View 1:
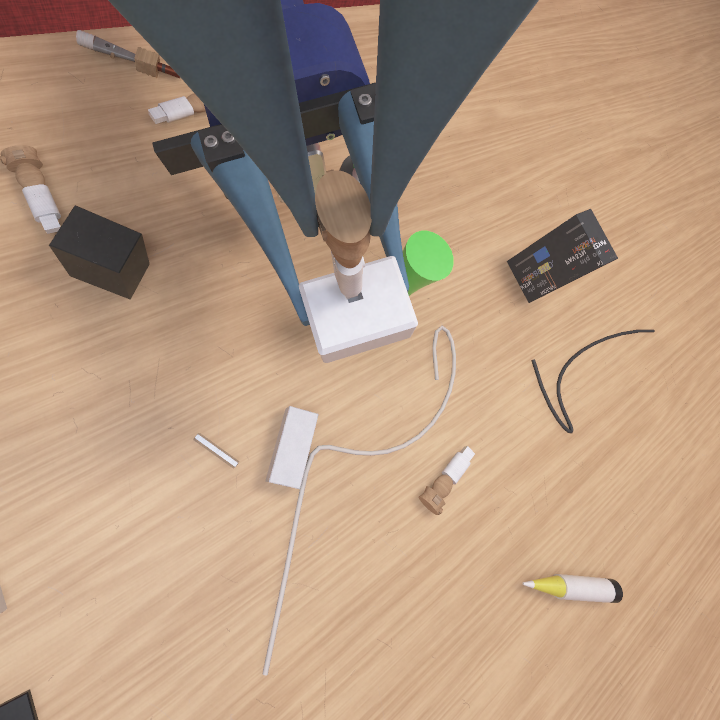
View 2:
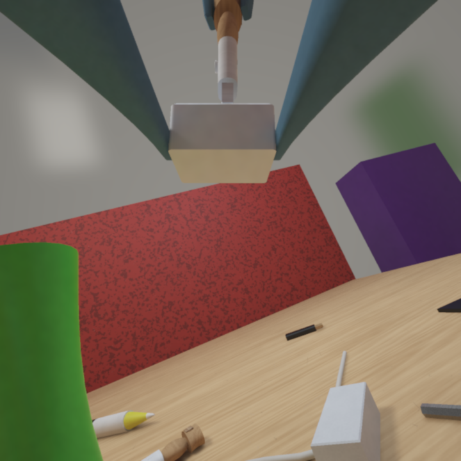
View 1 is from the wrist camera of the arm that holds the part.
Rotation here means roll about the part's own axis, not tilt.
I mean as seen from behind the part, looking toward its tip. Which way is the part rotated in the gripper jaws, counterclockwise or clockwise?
counterclockwise

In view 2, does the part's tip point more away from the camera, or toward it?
toward
